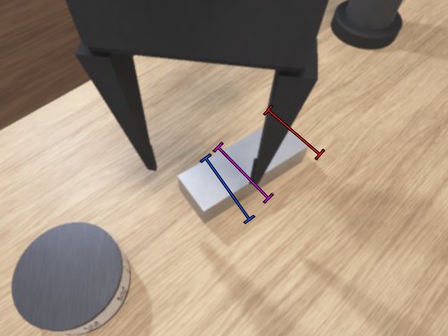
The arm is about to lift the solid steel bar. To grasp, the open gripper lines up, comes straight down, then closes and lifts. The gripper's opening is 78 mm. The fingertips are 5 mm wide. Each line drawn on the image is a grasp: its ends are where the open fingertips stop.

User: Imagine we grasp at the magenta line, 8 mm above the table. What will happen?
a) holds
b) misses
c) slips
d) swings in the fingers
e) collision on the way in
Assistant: a
